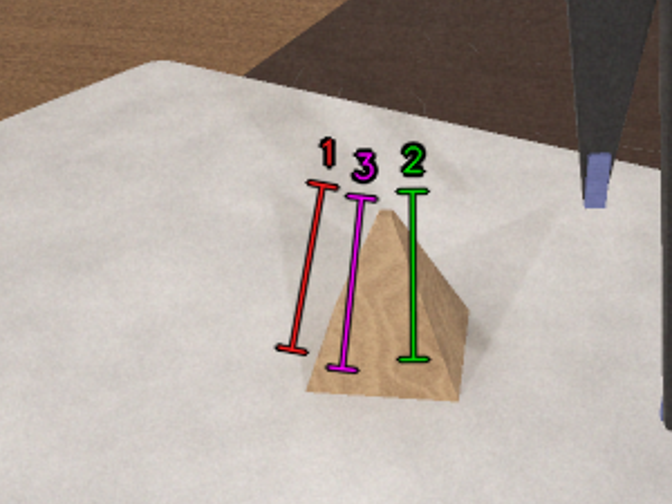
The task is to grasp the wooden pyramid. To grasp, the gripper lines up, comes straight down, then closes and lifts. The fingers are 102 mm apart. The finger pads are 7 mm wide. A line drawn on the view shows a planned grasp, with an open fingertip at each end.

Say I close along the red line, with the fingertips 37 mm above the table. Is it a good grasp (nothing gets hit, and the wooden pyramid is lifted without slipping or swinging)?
No.
